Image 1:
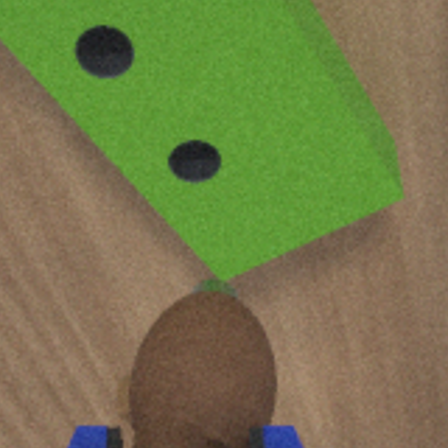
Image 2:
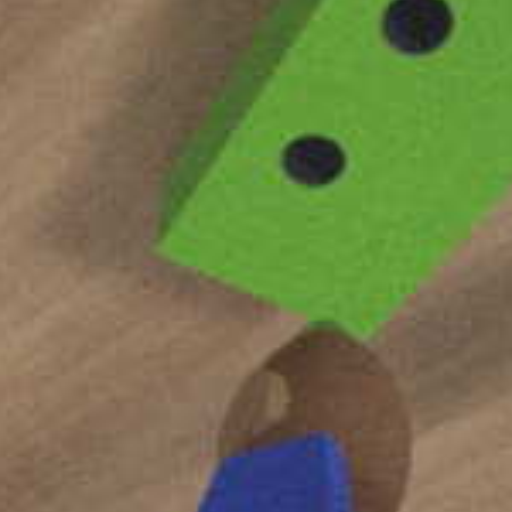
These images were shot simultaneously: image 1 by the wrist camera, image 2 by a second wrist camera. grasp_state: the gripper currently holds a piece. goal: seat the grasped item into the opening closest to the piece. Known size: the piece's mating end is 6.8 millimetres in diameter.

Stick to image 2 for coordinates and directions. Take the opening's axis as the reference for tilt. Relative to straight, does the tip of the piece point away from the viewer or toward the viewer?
away
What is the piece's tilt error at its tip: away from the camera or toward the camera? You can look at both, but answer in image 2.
The tip is off by 6.6° away from the camera.
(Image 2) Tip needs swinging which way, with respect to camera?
Toward the camera.
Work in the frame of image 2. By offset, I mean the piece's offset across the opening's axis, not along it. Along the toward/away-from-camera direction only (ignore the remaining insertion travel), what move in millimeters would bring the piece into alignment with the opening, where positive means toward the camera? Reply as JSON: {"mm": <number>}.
{"mm": 2.2}
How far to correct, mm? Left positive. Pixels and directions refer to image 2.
1.5 mm
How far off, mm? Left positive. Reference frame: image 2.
-1.5 mm
